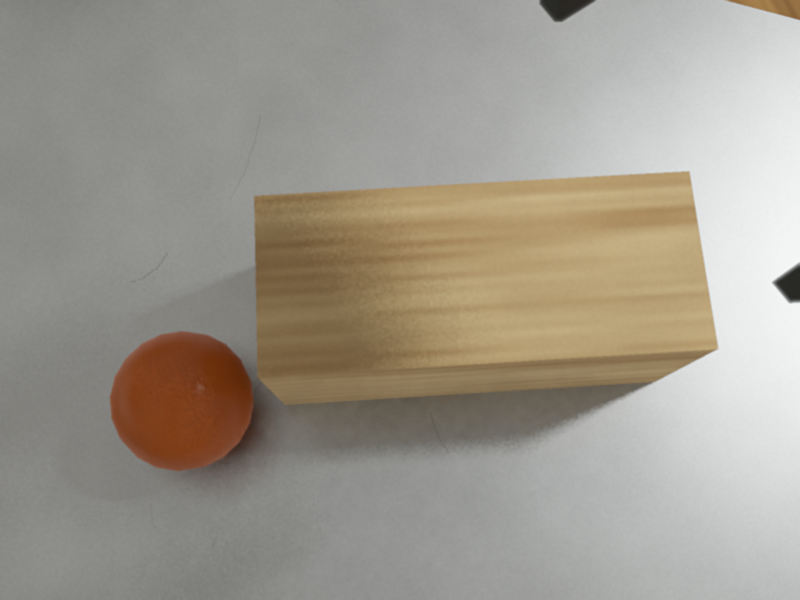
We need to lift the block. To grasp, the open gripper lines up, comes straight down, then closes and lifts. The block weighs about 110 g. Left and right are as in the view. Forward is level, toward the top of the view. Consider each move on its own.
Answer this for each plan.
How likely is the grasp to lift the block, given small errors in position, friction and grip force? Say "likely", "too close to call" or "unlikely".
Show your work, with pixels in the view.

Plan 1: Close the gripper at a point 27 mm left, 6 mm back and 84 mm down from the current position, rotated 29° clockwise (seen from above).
Open fingertips: [460, 204] and [484, 400]
Their height above the table: 23 mm
Way in: clear.
The fingers overlap it by 22 mm from their tips.
Width at the pads: 41 mm
Once gripped, the pads press on it head-on.
Weight: about 110 g
Center of mass: [472, 296], 1 mm horizontally from the middle of where it's gripped
The pads can hold that.
Answer: likely

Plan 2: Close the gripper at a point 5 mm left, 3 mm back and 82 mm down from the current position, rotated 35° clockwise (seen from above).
Open fingertips: [566, 387] and [557, 190]
Their height above the table: 25 mm
Way in: clear.
The fingers overlap it by 20 mm from their tips.
Width at the pads: 42 mm
Once gripped, the pads press on it head-on.
Weight: about 110 g
Center of mass: [472, 296], 22 mm horizontally from the middle of where it's gripped
The pads can hold that.
Answer: likely
